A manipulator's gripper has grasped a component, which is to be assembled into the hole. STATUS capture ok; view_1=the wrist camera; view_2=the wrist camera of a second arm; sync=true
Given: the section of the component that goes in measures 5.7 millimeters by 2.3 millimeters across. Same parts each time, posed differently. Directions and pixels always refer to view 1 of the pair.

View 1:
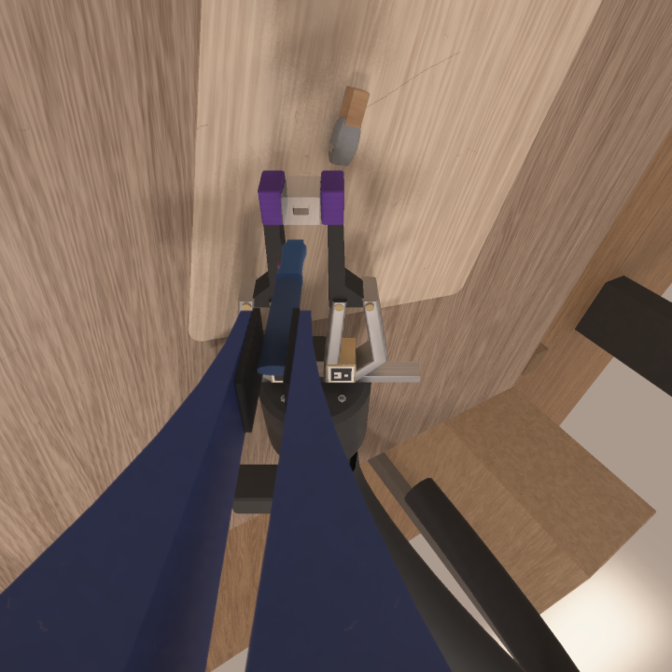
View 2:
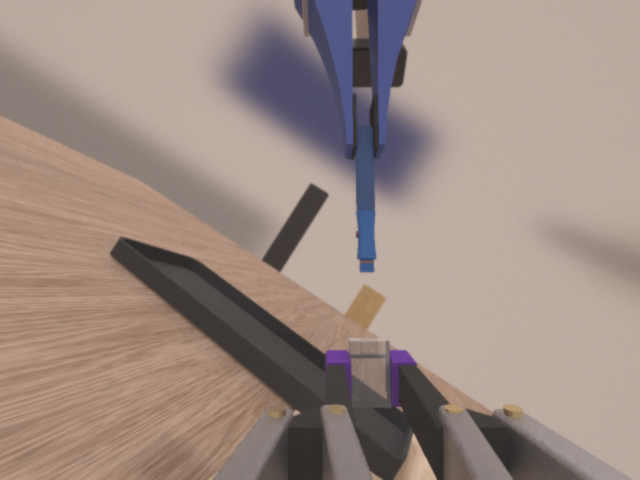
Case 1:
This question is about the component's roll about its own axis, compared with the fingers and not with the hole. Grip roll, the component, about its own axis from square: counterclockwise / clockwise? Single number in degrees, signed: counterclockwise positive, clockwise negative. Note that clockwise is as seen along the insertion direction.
0

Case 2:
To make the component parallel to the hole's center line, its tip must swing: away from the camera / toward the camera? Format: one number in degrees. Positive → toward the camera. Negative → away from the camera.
0
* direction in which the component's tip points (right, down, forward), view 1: [0.00, -0.62, 0.78]

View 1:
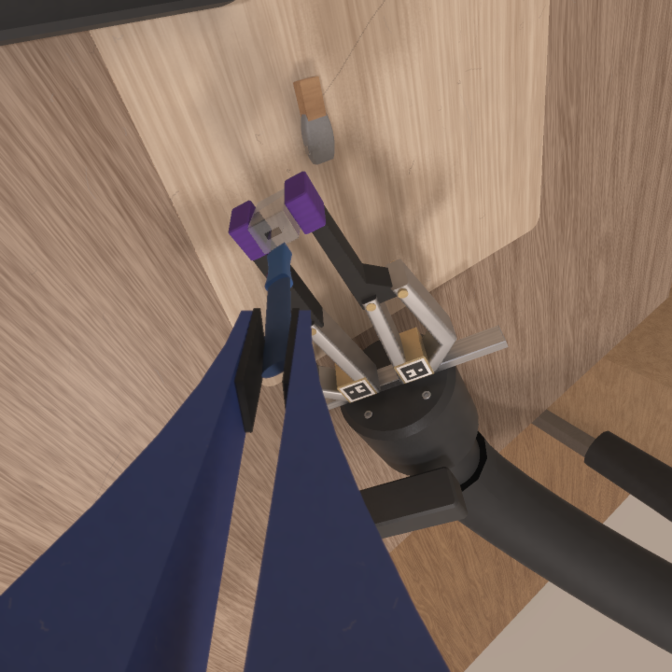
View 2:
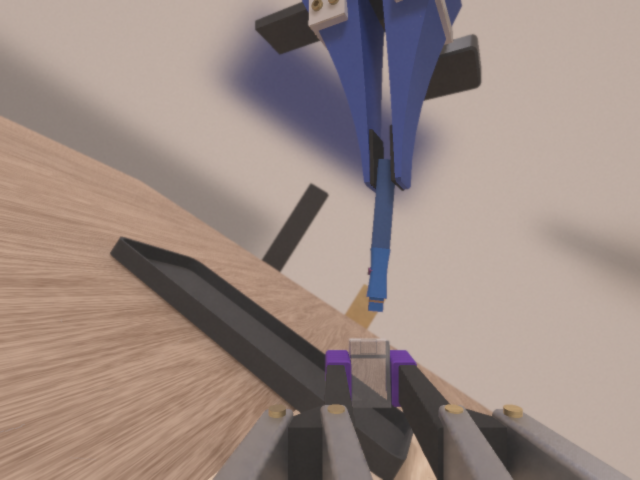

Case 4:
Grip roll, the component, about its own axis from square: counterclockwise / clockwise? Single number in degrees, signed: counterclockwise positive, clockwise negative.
32

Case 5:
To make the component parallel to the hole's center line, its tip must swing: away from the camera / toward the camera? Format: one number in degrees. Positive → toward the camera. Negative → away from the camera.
4
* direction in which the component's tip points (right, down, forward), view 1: [-0.10, -0.58, 0.81]

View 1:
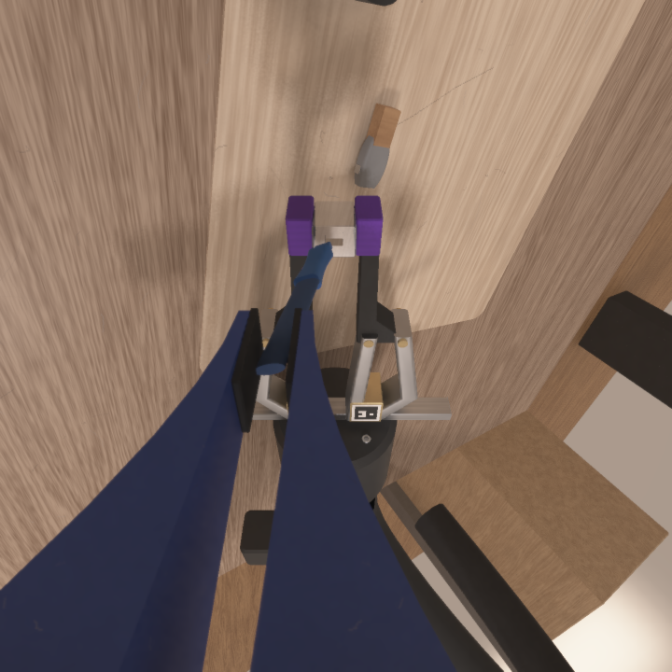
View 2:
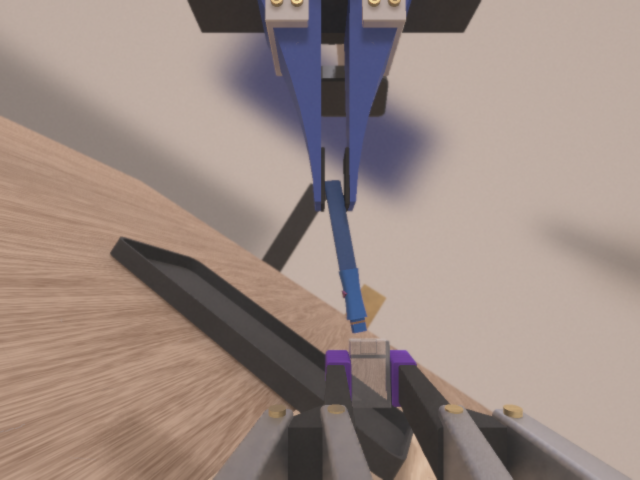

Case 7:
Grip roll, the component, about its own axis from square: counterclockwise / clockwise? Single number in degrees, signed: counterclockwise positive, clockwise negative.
22

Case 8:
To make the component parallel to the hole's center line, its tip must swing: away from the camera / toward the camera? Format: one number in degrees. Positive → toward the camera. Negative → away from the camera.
-1
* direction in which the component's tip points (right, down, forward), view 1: [0.17, -0.59, 0.79]

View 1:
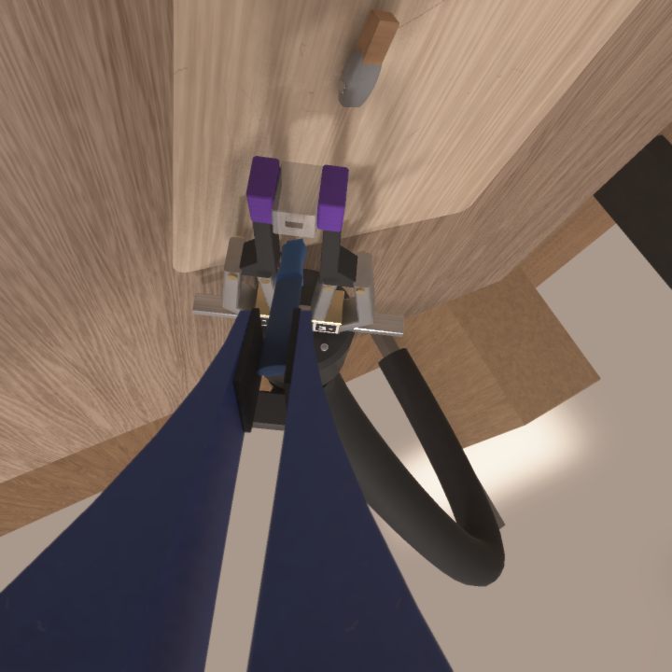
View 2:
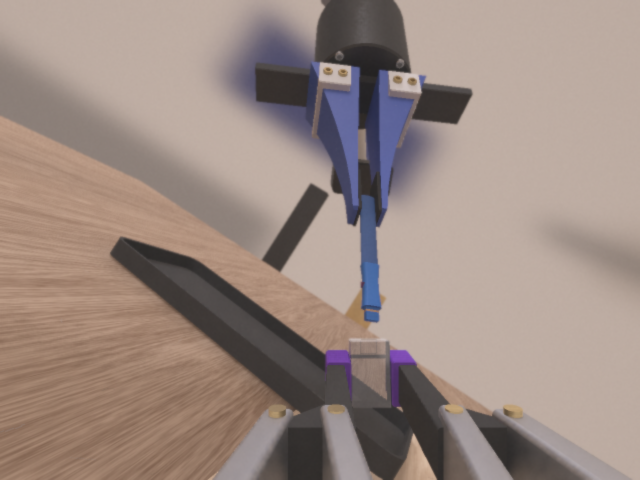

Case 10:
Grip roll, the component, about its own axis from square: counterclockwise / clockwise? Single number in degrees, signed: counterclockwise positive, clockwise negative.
11

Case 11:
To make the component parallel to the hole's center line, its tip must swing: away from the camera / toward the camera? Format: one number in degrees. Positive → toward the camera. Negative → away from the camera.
23
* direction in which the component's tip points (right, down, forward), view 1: [0.00, -0.62, 0.78]
